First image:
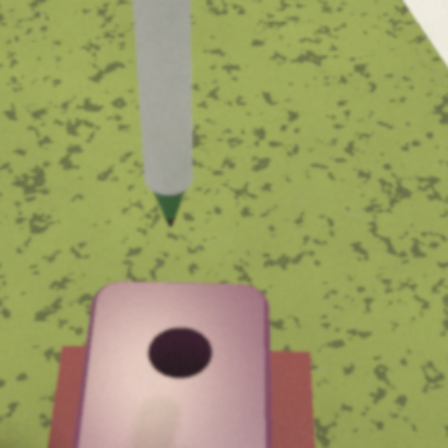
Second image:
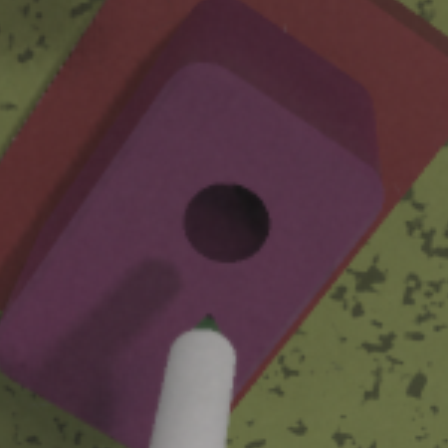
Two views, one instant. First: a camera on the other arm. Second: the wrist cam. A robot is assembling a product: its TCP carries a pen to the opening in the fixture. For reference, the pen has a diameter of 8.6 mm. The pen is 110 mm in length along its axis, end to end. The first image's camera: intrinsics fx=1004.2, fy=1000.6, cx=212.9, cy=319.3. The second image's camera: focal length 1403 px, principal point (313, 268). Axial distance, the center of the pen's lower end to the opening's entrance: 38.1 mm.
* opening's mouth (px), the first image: (180, 352)
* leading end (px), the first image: (170, 225)
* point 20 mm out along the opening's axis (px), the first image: (178, 293)
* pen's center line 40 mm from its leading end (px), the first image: (163, 50)
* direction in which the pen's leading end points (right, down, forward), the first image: [-0.01, 0.62, 0.78]
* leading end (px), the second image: (209, 316)
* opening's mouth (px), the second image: (226, 223)
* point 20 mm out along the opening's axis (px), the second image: (218, 274)
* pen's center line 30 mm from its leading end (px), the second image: (190, 429)
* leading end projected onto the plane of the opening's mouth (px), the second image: (225, 211)
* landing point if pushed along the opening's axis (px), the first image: (174, 346)
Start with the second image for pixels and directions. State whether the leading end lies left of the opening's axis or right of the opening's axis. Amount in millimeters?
left, 0.4 mm
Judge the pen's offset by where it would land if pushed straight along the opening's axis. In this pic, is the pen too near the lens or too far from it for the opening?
Too near
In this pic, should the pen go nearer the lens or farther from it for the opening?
Farther
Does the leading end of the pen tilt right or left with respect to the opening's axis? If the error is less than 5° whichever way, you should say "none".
none
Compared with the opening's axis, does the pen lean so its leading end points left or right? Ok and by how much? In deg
0°
